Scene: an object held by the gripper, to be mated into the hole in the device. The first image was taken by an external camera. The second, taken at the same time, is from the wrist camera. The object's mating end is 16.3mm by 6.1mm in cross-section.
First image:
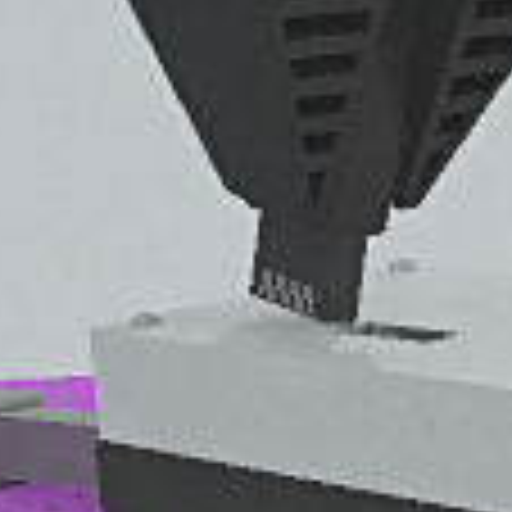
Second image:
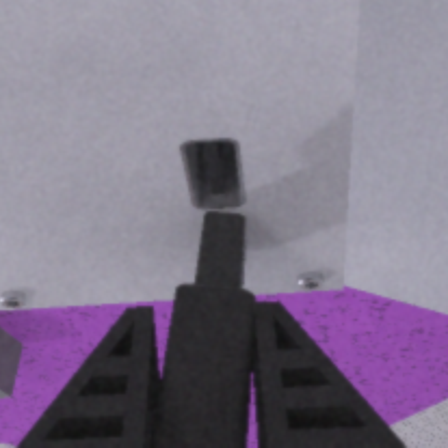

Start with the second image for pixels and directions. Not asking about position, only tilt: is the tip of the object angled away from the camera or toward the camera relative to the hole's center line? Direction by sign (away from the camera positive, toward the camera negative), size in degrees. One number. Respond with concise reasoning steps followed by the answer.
If it were straight, the object would be seen about 64° from end-on
It's seen about 56° from end-on
Its tail end leans 64 - 56 = 8° toward the camera, so its tip points away from the camera
=> 8

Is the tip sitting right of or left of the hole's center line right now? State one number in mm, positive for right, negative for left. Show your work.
Tip at (225, 245), hole at (214, 175)
Gap along the axis ≈ 1.6 mm
Pushed straight in, it lands at (224, 235)
Its miss has a component of 8.4 px right
Scale that way ≈ 7.02 px/mm
Offset = 8.4 / 7.02 = 1.2 mm
=> 1.2

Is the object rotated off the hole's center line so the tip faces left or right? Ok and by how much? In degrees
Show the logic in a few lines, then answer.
Tip at (225, 245)
20 mm back along its center line: (209, 384)
If it were straight, that would be at (230, 395)
The difference has a component of 20.9 px left
At about 7.8 px/mm, that's 20.9 / 7.8 = 2.7 mm
Its tail end leans asin(2.7 / 20) = 8° that way, so its tip points right
=> right, 8°

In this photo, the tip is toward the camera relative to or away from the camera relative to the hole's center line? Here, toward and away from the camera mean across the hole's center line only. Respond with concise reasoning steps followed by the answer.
The second image: tip at (225, 245), hole at (214, 175)
The first image: tip at (302, 308), hole at (396, 332)
Let g be the gap along the axis, d the offset away from the second image's camera, and s the offset to the right in the second image
s ≈ 1.2 mm
In the second image it looks 10.0 mm out along the axis: 0.87 g + 0.5 d = 10.0
In the first image it looks -12.3 mm across the axis (right is positive): -0.66 d - 0.75 s = -12.3
Solving: g = 1.6 mm, d = 17.3 mm
=> away

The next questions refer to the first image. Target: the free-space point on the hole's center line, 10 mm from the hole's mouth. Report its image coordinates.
(392, 254)

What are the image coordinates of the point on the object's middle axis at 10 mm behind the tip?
(312, 233)

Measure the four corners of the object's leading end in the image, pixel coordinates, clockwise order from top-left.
(246, 293), (281, 293), (359, 323), (324, 324)

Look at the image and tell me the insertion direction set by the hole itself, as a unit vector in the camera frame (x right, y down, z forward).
[0.04, 0.95, 0.30]

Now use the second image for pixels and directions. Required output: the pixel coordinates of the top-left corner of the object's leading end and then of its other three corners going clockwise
(204, 209), (246, 213), (244, 279), (205, 275)

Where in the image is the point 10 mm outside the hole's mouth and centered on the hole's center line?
(216, 247)

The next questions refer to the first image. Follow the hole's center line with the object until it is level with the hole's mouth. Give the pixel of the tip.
(303, 320)
